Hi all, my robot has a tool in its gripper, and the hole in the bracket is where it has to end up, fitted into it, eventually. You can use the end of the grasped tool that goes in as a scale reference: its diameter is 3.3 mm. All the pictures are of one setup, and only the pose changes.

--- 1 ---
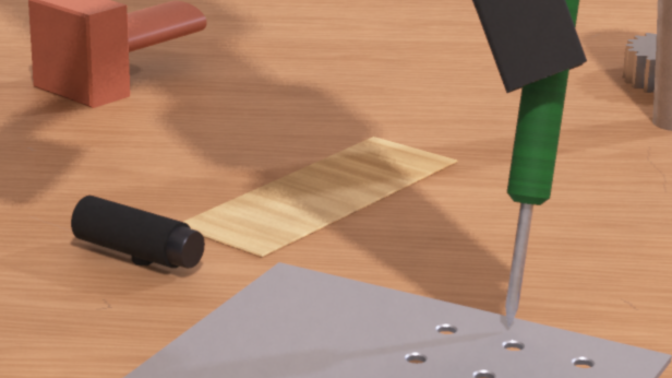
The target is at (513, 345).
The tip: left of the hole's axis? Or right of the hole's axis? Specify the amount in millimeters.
1 mm left

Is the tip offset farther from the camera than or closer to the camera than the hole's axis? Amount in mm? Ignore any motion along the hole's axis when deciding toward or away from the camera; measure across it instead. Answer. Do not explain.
8 mm farther

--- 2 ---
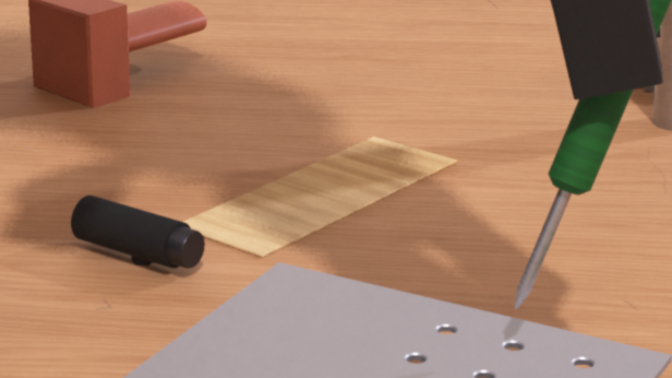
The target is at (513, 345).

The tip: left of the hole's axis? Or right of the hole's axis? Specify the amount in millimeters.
0 mm

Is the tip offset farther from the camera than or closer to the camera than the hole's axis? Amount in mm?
4 mm closer

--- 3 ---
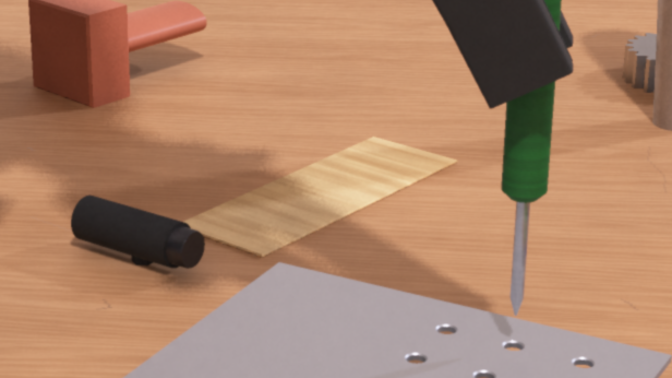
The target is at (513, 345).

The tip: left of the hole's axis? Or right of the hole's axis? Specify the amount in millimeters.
0 mm

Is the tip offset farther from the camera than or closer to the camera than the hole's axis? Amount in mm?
0 mm

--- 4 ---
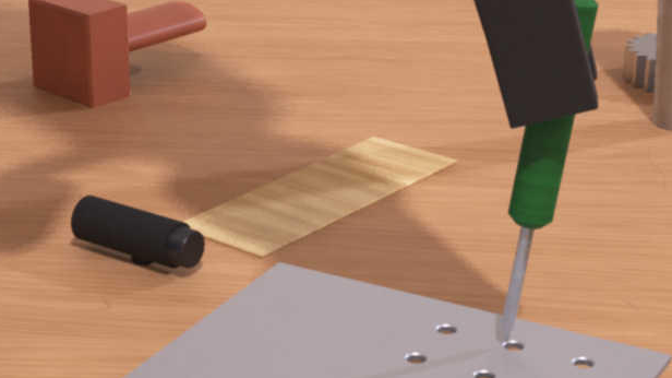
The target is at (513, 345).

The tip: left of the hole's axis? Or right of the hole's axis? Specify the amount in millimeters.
2 mm left

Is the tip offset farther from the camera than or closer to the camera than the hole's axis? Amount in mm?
1 mm closer

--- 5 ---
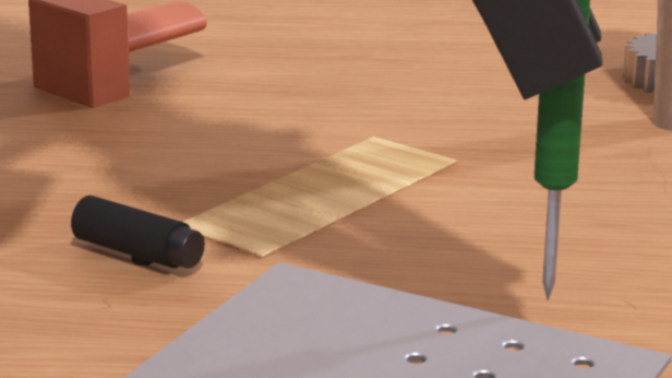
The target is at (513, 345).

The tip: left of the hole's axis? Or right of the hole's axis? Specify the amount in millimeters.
8 mm right

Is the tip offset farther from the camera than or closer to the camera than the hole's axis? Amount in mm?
23 mm farther

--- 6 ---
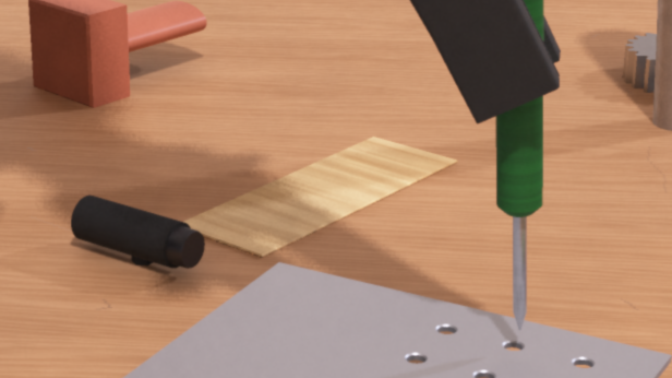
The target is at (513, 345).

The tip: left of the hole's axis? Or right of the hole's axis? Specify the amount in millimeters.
1 mm right

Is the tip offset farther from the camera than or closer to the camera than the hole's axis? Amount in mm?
2 mm closer
